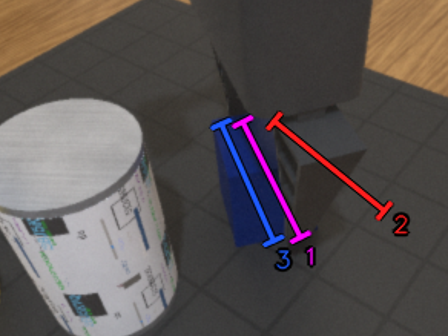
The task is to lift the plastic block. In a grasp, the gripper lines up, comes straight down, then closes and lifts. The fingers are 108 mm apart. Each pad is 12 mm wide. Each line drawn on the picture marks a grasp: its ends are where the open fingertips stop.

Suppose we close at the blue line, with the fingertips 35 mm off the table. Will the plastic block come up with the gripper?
Yes.
